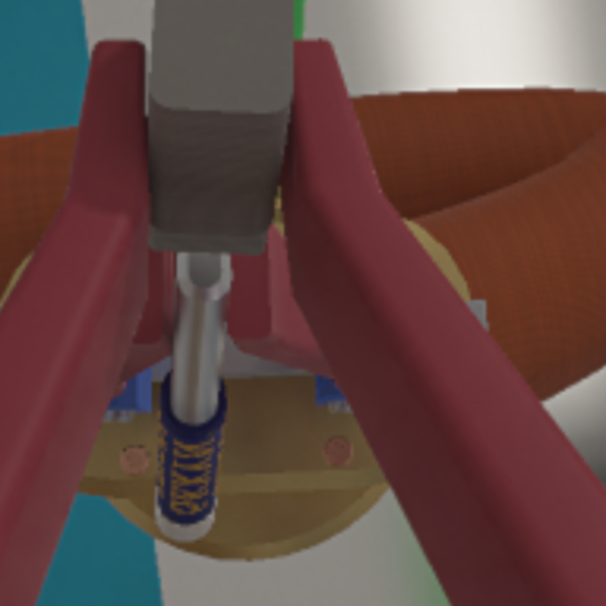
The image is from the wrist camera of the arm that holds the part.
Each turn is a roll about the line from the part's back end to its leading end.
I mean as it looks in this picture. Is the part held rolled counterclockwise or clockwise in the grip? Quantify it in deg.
Clockwise, 4°
